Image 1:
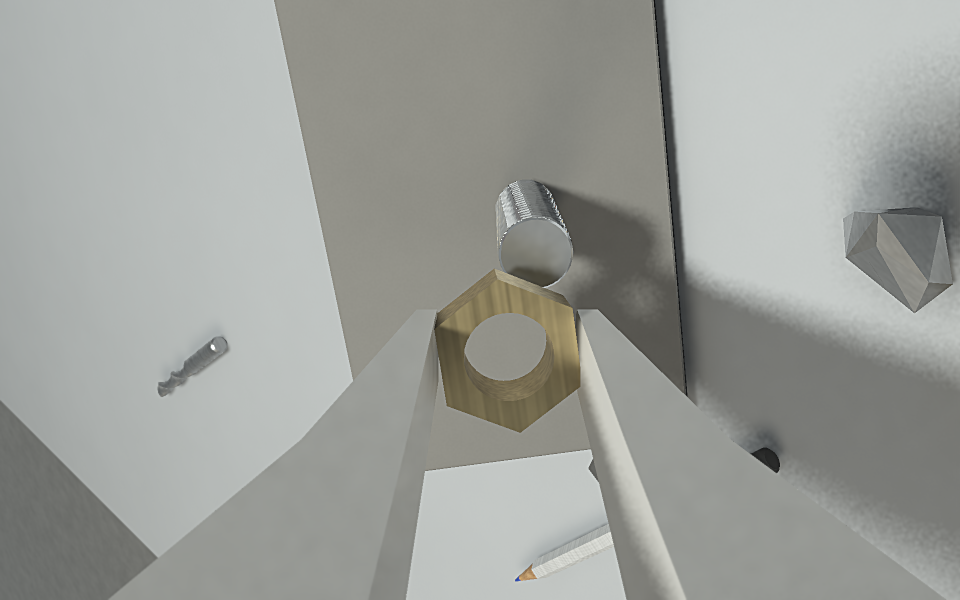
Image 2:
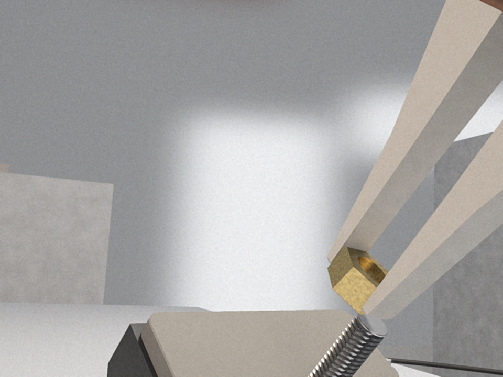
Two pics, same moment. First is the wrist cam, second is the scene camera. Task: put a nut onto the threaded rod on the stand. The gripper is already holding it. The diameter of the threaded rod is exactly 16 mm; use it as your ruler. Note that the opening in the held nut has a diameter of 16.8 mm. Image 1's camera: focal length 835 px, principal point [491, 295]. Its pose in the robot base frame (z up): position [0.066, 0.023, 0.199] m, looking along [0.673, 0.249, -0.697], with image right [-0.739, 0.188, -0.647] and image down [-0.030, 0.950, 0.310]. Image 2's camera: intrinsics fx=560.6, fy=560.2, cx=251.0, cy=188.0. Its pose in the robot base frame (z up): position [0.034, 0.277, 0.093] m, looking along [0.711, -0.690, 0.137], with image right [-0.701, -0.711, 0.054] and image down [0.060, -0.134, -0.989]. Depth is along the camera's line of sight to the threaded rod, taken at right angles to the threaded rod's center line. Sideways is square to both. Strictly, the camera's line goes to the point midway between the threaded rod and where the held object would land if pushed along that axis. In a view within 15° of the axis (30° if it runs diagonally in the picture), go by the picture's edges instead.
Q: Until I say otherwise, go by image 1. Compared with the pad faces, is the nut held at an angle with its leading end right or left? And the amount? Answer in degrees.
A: 2.6 degrees left

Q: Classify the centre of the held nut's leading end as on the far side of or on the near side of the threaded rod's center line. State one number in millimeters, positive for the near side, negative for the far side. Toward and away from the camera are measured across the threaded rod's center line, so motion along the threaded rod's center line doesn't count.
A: -14

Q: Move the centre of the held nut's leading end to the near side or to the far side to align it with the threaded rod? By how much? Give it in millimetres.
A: 14 mm to the near side

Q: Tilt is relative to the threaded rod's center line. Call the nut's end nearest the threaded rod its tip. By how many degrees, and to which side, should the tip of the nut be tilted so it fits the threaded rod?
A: 3.2° to the right

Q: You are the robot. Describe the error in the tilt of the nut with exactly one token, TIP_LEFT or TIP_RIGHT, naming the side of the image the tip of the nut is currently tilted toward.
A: TIP_LEFT

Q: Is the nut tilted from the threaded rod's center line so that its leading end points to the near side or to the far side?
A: Far side

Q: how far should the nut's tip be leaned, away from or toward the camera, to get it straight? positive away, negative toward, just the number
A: -6.3°

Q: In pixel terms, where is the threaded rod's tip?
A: [536, 254]

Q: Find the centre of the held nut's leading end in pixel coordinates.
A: [504, 340]

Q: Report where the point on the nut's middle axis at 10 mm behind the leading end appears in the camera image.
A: [507, 352]

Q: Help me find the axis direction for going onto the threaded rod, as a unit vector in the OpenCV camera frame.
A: [0.00, -0.29, 0.96]

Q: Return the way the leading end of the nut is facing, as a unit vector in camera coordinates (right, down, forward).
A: [-0.05, -0.18, 0.98]

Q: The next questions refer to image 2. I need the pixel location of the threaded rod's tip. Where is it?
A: [373, 322]

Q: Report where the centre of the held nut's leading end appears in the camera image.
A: [352, 292]

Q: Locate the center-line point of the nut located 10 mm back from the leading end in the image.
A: [367, 276]

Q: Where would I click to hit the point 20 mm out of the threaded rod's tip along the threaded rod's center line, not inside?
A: [399, 289]

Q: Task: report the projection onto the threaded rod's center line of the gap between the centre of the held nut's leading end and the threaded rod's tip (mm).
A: 9

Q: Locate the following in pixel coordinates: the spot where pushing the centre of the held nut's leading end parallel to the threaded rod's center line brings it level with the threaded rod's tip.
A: [340, 307]

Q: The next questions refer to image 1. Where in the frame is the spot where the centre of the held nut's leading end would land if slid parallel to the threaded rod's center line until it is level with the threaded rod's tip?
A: [503, 325]

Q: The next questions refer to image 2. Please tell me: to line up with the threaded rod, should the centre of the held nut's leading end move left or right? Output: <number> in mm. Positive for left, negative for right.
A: -14

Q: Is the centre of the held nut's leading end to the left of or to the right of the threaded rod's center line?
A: Left
